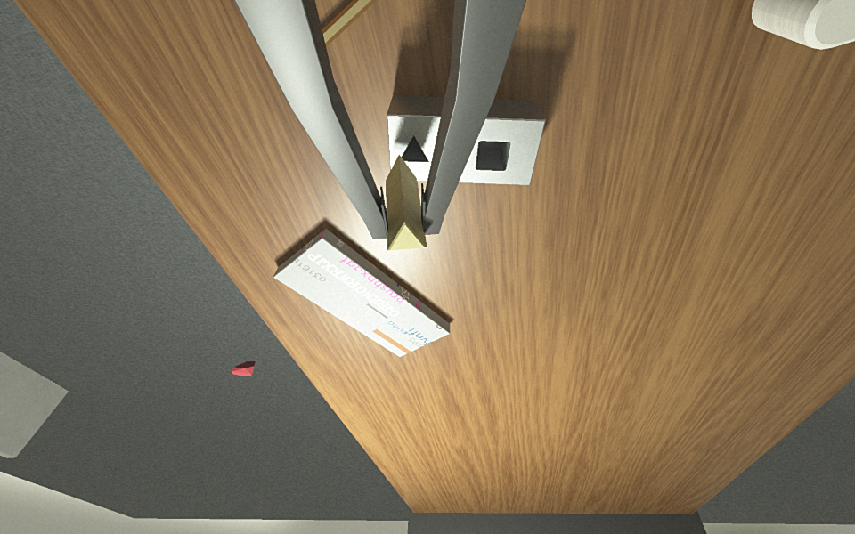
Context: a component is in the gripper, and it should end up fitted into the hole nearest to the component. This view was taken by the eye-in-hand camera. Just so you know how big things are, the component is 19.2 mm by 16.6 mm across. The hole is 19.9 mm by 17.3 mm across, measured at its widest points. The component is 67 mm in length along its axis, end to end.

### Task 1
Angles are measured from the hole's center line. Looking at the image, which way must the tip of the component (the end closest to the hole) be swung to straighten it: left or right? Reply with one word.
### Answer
right

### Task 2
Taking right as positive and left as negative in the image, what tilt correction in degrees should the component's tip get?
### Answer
8°

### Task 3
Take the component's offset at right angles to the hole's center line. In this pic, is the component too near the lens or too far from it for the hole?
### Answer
Too far

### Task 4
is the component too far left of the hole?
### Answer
yes

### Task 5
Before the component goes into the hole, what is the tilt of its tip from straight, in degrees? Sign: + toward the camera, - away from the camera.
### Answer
-2°

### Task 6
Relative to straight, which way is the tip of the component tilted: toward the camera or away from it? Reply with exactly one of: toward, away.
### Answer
away

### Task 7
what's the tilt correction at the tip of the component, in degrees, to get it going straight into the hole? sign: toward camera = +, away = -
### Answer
+2°
